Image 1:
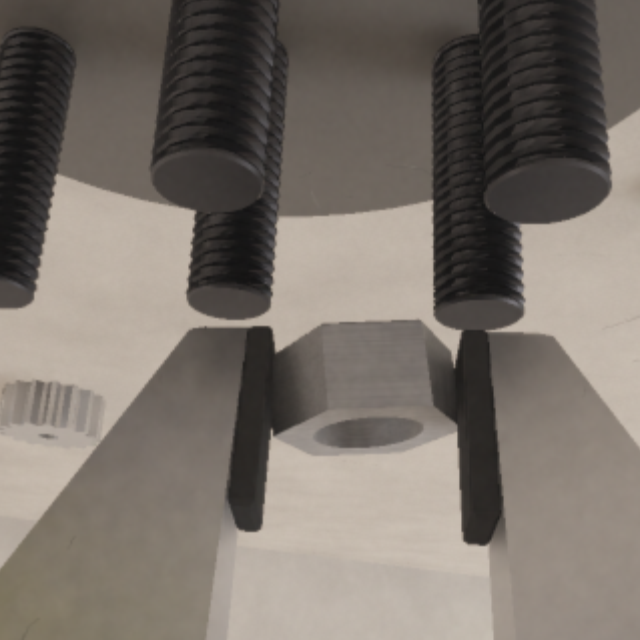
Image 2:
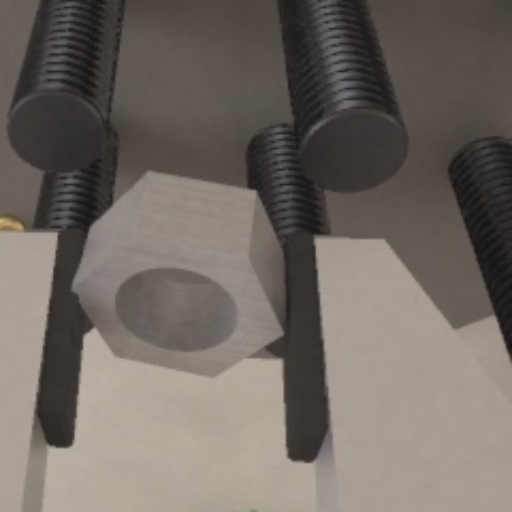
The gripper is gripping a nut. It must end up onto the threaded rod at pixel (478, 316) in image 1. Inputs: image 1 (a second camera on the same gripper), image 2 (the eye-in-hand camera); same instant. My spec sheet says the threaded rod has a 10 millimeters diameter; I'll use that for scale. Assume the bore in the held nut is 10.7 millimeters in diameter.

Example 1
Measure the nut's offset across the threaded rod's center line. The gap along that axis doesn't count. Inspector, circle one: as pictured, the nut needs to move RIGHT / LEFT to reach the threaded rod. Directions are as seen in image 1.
Right
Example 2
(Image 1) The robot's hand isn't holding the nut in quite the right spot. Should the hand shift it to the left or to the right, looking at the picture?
It should shift it to the right.
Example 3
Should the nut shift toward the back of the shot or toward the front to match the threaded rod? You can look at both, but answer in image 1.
Toward the back
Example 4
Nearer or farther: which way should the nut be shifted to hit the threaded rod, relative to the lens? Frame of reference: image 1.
Farther
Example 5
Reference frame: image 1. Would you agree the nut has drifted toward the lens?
Yes
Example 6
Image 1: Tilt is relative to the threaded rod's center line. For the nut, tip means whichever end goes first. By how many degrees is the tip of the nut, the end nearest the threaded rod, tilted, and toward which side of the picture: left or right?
7° to the left
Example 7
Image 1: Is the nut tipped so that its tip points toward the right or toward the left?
Its tip points toward the left.
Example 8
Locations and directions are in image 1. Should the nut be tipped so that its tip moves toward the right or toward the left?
Its tip should move toward the right.
